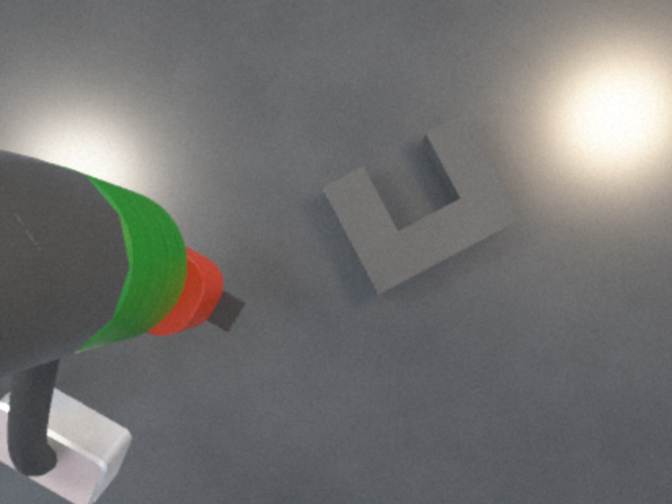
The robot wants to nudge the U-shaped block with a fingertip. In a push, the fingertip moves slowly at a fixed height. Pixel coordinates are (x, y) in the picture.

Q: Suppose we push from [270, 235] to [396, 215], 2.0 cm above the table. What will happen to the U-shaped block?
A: It slides along with almost no turn.

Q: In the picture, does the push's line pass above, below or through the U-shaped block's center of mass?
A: Through it
